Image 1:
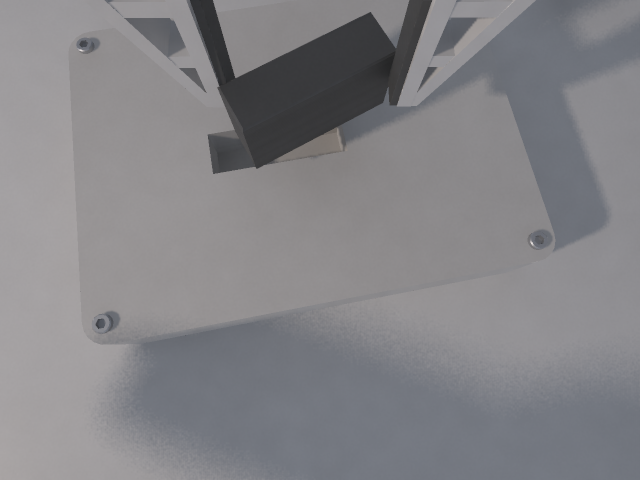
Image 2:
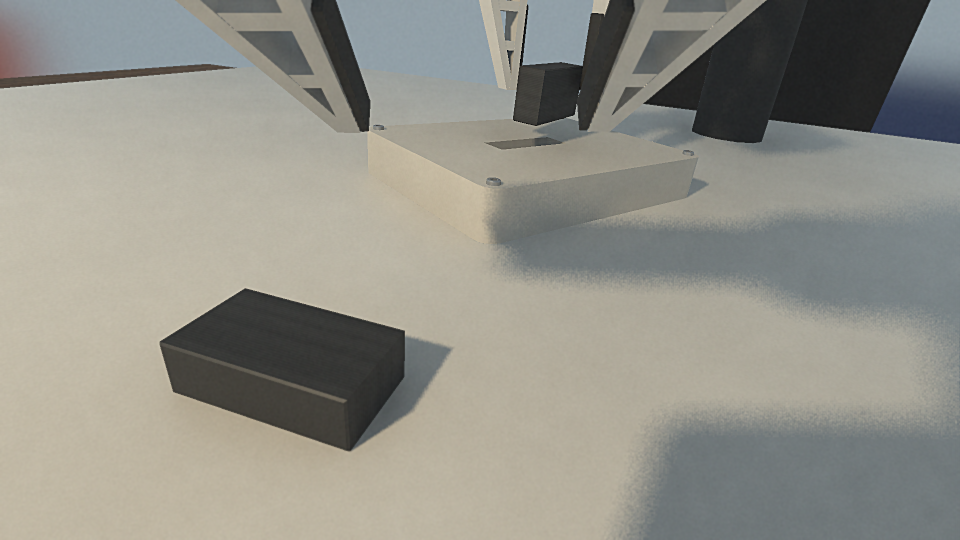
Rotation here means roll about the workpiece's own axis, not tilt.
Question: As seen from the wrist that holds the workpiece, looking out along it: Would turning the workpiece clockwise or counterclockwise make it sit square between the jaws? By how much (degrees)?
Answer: 29° clockwise
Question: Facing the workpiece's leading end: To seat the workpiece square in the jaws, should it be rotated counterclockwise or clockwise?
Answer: counterclockwise
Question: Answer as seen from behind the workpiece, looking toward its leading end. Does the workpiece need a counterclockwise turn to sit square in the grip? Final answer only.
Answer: no
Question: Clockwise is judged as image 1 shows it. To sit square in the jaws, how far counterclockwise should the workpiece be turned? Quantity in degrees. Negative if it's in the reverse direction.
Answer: -29
